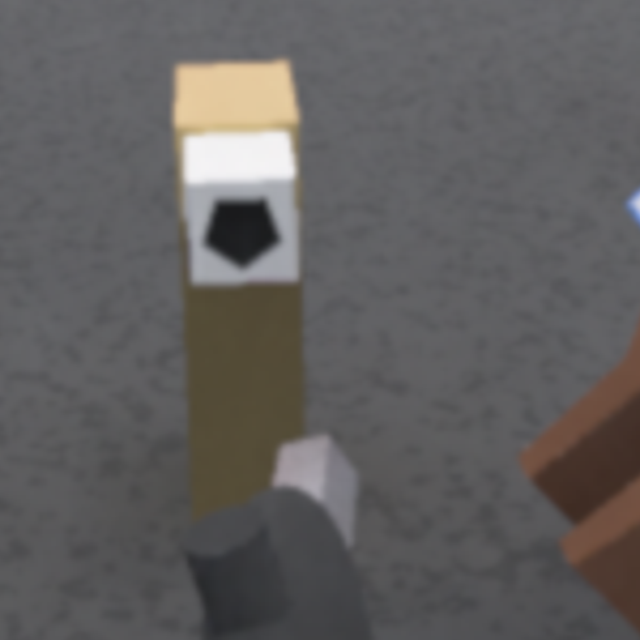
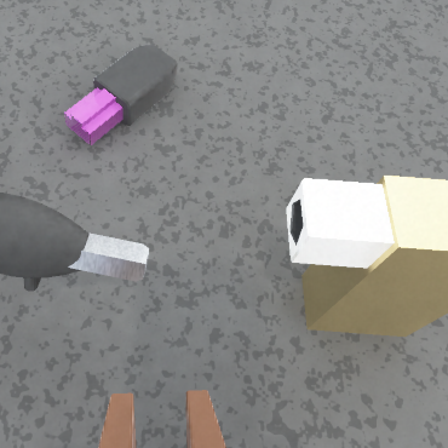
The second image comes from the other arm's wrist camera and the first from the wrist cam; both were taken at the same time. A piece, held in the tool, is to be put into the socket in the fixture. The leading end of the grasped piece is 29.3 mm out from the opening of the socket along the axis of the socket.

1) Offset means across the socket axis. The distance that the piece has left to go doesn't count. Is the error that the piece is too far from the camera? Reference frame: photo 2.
Yes
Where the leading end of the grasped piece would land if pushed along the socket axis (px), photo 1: (299, 337)
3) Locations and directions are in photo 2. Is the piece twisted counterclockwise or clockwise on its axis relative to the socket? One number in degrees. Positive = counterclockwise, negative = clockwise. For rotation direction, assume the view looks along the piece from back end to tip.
15.3
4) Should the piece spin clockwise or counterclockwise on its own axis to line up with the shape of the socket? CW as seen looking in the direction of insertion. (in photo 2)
Clockwise
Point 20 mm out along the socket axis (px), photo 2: (197, 213)
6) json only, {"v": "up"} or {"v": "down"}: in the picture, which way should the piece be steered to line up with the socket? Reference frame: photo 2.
{"v": "up"}
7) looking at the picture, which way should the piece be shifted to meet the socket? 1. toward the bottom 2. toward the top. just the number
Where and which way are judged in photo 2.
2
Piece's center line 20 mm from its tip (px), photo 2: (56, 245)
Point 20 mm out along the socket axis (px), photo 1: (246, 302)
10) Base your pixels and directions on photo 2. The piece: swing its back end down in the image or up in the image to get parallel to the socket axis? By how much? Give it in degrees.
Down, 7.0°
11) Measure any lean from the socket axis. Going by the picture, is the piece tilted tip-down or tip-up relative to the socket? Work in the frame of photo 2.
tip-down
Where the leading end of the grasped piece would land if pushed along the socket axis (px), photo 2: (281, 274)
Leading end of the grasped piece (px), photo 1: (315, 463)
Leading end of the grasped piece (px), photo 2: (146, 264)
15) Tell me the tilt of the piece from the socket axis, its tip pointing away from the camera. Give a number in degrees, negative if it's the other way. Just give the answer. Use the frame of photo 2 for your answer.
-3.4
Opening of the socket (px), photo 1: (241, 231)
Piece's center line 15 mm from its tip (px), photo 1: (304, 547)
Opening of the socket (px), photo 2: (296, 221)
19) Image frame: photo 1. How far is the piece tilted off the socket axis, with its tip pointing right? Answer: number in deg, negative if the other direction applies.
7.8
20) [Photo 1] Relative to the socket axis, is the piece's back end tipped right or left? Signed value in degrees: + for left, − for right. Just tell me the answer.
7.8
